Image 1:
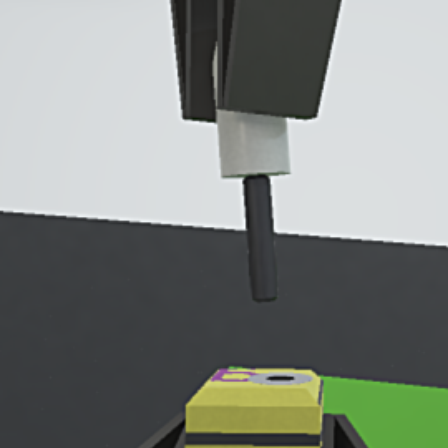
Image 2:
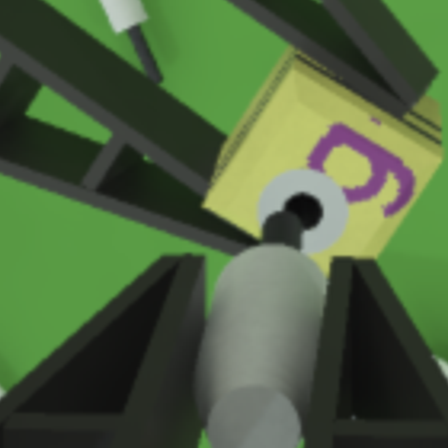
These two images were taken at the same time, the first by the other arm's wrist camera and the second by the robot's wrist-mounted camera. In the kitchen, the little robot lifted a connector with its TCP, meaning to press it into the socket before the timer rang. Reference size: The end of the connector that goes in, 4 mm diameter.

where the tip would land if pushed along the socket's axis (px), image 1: [264, 381]
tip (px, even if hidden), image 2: [282, 228]
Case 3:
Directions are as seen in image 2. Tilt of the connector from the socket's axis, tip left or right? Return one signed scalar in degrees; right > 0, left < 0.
-1
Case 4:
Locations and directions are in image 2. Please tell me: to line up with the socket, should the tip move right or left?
right
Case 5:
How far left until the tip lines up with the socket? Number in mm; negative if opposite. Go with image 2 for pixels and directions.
-1.6
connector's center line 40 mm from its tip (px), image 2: [254, 422]
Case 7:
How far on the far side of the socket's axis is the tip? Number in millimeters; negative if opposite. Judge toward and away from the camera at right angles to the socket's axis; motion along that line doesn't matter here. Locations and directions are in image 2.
-2.9
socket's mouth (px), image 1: [280, 378]
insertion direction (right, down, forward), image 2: [0.00, -0.19, 0.98]
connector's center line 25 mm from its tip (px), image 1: [252, 126]
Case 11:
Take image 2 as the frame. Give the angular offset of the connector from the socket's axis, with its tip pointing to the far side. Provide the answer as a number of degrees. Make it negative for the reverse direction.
5
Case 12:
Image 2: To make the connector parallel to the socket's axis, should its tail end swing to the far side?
yes
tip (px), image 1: [265, 301]
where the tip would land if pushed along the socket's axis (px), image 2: [292, 182]
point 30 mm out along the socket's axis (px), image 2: [277, 354]
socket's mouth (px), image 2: [302, 211]
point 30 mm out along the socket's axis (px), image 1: [283, 172]
